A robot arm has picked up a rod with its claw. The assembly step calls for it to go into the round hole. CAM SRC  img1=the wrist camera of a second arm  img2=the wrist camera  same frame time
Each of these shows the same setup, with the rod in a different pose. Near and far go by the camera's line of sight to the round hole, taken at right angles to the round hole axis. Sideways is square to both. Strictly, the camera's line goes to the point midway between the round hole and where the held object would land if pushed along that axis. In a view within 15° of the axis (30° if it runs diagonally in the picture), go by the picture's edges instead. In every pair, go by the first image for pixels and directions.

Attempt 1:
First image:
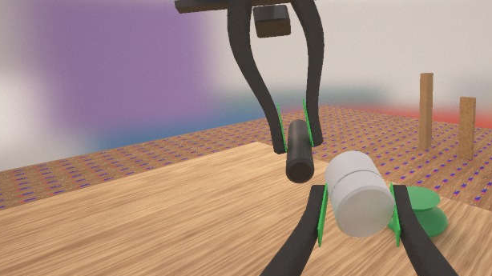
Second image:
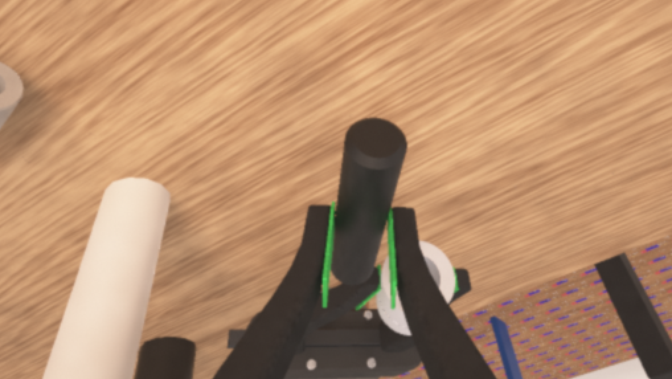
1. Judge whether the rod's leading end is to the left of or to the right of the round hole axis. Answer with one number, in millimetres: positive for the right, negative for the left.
-25.3

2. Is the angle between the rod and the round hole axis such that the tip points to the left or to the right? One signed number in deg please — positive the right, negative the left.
-2.1

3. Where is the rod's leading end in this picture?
[300, 172]

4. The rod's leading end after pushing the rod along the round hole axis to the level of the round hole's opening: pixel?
[302, 184]

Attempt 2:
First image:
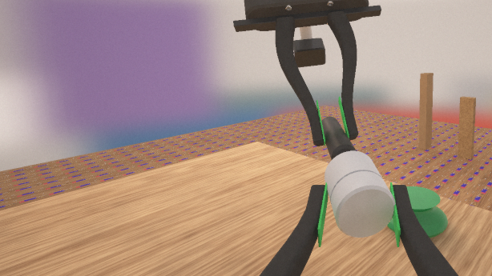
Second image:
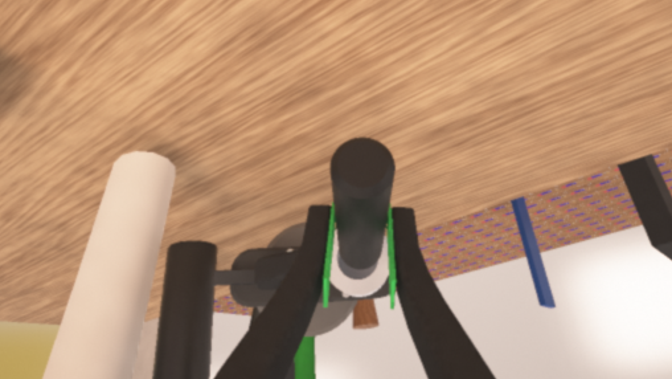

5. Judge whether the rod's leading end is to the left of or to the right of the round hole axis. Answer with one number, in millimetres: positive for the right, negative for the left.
1.0

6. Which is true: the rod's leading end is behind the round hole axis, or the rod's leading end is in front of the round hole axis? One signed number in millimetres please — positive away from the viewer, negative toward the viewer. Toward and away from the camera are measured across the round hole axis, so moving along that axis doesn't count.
1.8

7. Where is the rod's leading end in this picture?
[345, 158]

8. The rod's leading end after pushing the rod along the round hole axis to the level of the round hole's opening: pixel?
[352, 175]

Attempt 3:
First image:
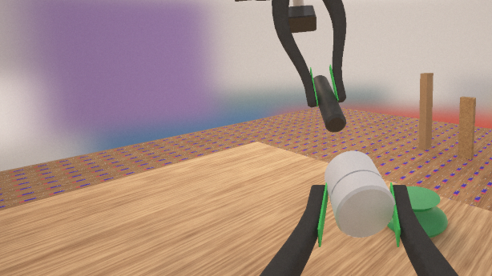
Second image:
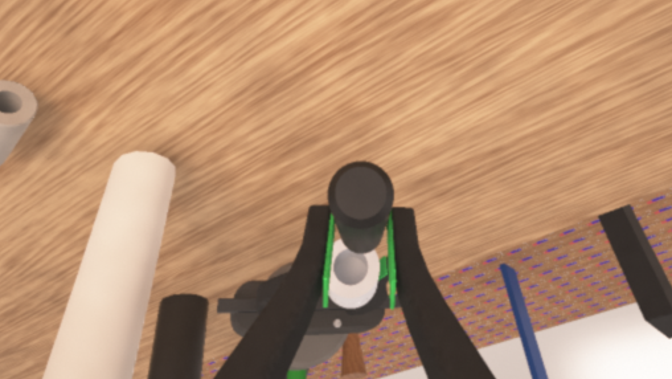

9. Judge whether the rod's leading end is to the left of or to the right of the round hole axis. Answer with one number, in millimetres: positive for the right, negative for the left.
4.7

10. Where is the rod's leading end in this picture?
[336, 124]

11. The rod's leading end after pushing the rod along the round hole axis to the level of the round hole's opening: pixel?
[358, 170]

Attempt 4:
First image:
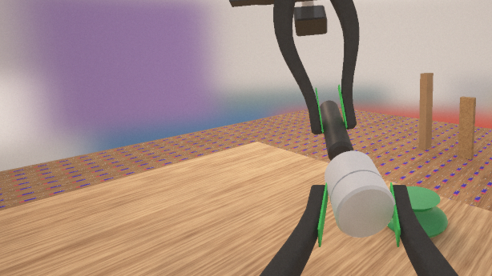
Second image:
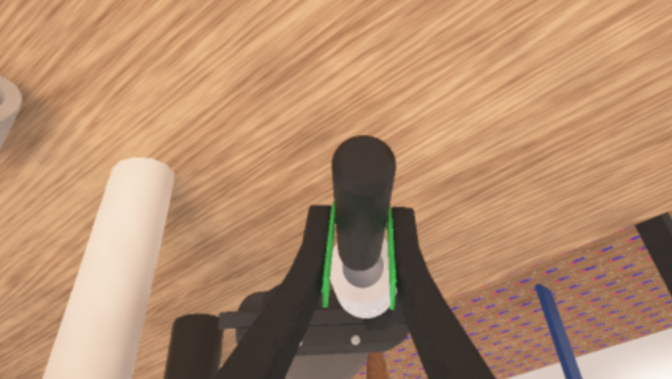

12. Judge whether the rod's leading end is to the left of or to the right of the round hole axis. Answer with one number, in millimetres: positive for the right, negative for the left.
-0.2

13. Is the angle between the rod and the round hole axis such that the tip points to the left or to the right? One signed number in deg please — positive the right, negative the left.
-3.7

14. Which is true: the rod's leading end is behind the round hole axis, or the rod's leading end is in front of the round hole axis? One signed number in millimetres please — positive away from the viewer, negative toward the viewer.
0.1

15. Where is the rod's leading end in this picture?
[341, 154]

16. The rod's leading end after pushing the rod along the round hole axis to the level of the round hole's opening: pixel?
[349, 174]

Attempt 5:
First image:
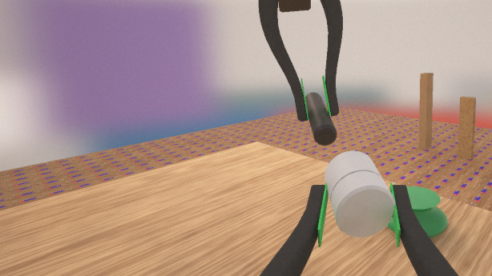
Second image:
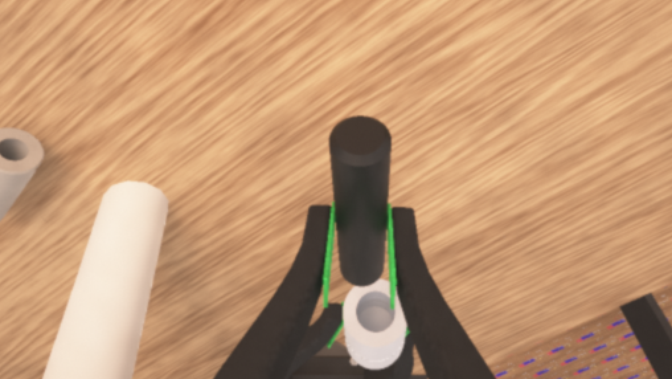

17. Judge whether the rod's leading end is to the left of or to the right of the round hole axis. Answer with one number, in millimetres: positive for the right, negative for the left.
-5.0

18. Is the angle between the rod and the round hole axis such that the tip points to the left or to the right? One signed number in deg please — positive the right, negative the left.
0.0

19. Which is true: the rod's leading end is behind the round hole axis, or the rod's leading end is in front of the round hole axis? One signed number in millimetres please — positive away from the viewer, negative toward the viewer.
-2.4

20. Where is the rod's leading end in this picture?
[326, 136]

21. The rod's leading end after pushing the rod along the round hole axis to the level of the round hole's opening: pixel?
[339, 174]
